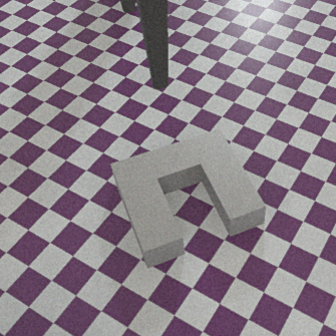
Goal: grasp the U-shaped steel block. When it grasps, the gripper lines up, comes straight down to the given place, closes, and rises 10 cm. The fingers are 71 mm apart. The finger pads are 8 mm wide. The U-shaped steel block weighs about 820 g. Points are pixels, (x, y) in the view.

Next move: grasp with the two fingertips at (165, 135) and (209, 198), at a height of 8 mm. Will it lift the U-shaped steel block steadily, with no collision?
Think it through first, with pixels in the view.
Way in: a finger hits the U-shaped steel block at (214, 189).
Answer: No.
